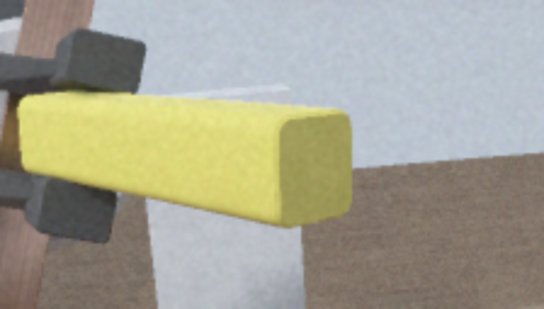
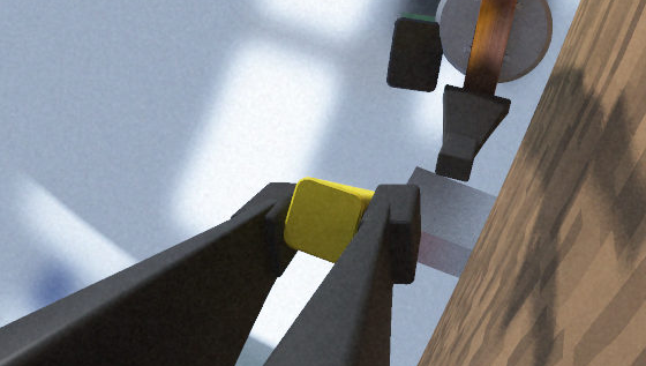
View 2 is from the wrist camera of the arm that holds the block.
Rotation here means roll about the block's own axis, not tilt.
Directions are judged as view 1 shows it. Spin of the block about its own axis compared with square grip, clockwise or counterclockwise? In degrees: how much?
17° counterclockwise

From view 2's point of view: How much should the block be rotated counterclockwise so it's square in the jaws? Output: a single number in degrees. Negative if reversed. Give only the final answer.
17

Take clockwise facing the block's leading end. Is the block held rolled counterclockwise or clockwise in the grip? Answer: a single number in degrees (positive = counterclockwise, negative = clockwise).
17

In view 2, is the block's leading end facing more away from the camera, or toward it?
Away

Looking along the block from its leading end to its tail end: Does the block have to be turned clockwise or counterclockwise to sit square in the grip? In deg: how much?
17° clockwise

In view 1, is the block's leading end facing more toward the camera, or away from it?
Toward
